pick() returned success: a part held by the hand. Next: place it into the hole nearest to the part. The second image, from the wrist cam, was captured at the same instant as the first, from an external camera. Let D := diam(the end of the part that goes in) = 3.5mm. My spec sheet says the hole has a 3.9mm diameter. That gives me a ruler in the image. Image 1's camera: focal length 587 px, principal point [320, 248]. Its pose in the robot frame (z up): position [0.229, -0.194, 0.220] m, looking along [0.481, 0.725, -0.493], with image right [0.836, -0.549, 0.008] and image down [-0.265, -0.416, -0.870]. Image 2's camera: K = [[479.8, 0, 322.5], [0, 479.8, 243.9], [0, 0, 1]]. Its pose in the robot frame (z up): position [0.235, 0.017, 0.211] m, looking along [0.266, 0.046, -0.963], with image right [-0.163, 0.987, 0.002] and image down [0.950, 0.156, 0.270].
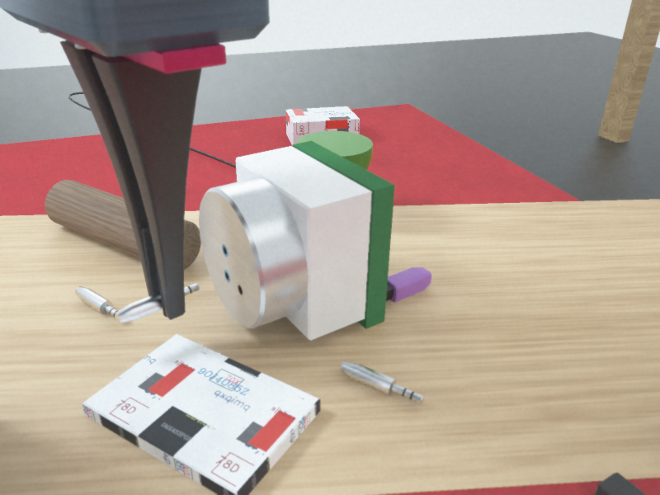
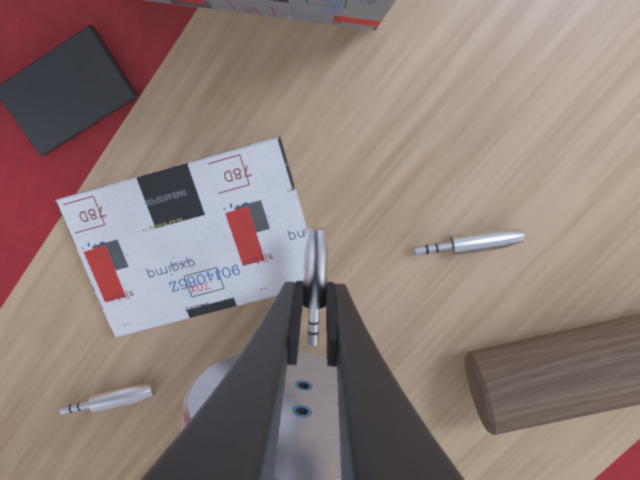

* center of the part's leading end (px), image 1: [198, 286]
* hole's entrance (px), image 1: [227, 276]
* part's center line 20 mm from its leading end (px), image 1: [158, 302]
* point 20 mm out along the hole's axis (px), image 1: [186, 288]
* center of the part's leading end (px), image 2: [312, 344]
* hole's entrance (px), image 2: [303, 385]
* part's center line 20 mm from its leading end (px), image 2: [315, 286]
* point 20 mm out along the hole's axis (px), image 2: [313, 330]
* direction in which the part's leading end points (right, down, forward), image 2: [-0.04, 0.96, 0.27]
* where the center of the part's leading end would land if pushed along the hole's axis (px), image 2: [305, 384]
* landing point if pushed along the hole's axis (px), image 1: [226, 277]
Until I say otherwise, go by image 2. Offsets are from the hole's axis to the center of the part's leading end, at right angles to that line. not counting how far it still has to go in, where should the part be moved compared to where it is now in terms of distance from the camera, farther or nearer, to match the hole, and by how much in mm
nearer, 1.2 mm
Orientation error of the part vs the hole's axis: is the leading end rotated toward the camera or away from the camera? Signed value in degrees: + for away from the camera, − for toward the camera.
1
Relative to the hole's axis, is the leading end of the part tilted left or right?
right
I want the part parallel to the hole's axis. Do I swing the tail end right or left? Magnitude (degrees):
right, 7°
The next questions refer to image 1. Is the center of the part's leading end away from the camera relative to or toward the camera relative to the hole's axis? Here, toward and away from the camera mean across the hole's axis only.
away
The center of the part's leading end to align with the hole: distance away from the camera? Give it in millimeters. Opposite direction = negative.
-1.2
